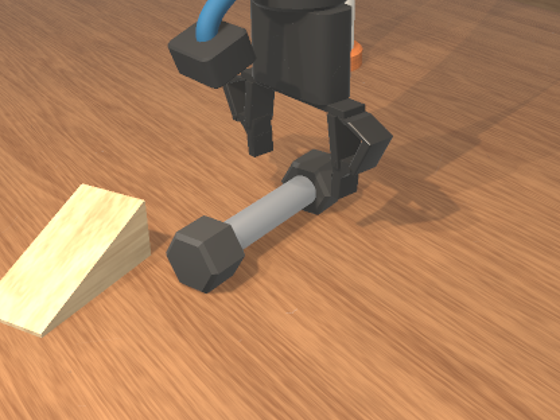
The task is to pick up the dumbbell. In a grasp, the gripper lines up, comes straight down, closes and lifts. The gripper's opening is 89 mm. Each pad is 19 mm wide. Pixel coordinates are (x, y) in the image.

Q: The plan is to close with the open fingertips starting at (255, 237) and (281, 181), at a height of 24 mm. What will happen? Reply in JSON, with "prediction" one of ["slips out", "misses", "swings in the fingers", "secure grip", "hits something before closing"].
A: {"prediction": "hits something before closing"}
